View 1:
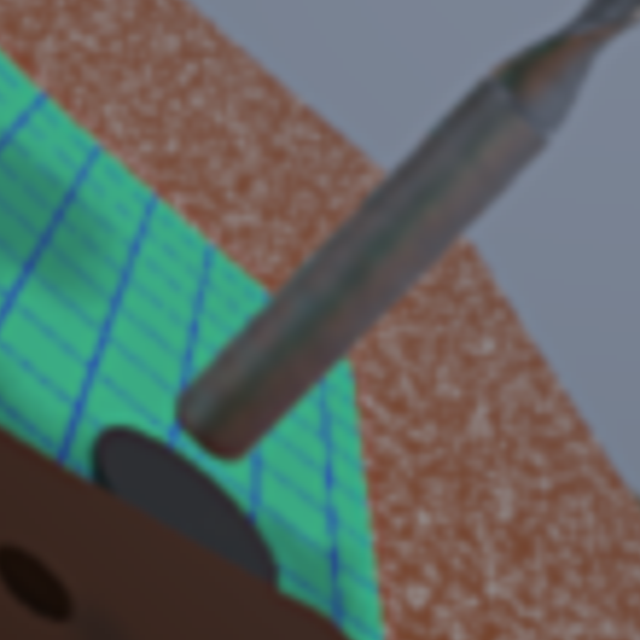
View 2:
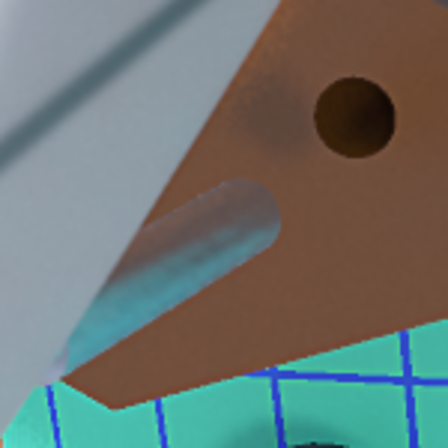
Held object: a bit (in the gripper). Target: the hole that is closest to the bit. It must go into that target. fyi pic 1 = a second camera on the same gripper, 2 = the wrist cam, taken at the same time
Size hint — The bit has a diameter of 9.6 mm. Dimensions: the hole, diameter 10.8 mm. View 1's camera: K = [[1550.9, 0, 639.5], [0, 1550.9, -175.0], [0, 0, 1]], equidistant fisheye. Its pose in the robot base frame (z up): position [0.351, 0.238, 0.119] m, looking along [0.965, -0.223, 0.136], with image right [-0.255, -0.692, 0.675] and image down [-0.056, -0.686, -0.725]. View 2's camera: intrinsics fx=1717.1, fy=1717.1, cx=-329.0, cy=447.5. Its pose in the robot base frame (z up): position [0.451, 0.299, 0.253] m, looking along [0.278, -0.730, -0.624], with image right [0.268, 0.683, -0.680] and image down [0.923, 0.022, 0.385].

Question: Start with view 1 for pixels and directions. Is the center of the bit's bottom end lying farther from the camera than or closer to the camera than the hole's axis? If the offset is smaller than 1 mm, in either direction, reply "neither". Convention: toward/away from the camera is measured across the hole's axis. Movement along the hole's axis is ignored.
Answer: Farther
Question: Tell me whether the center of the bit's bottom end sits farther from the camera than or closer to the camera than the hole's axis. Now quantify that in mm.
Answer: Farther, 6 mm
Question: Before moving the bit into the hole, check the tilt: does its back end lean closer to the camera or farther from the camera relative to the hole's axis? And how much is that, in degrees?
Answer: Closer, 1°
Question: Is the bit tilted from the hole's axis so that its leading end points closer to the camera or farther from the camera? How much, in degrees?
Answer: Farther, 1°
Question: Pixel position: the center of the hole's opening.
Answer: [33, 582]
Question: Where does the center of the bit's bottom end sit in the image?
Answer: [202, 434]
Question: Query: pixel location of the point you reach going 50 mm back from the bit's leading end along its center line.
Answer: [530, 94]
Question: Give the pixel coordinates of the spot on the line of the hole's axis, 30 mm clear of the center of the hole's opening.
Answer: [212, 394]
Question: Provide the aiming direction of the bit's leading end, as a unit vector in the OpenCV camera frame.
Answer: [-0.68, 0.72, -0.12]
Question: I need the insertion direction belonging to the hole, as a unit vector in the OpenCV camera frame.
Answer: [-0.67, 0.73, -0.14]
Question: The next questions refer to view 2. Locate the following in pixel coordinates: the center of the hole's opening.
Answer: [354, 118]
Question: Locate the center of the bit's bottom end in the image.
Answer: [247, 214]
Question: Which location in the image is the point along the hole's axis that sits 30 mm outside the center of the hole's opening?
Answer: [244, 185]
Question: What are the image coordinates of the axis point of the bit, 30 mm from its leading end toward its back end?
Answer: [118, 291]
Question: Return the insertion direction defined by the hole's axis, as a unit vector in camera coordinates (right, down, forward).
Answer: [0.68, -0.39, 0.62]
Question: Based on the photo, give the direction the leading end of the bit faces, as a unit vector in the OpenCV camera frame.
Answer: [0.69, -0.37, 0.62]
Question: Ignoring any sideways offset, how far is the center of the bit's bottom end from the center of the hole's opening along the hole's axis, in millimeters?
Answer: 24 mm
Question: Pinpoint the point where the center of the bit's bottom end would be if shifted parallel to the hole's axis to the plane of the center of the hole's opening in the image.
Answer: [333, 159]
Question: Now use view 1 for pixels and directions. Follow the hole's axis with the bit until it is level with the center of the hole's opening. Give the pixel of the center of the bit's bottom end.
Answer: [64, 578]
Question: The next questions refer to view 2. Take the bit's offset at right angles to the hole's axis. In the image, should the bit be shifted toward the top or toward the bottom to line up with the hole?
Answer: Toward the top
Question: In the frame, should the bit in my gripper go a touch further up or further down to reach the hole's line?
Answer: up
